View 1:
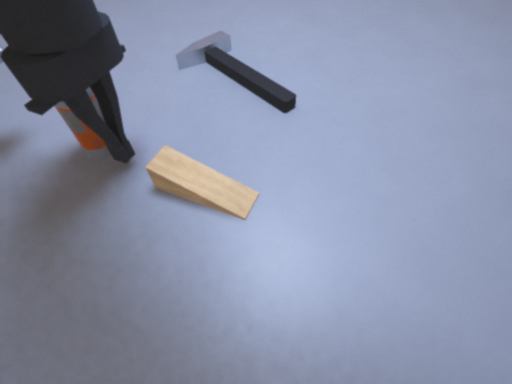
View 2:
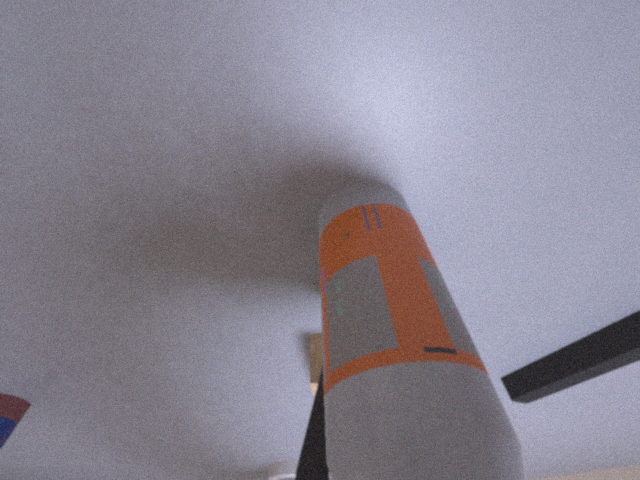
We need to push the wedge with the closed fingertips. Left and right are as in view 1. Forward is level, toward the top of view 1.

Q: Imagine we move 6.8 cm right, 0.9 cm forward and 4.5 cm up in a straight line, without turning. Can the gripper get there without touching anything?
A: Yes
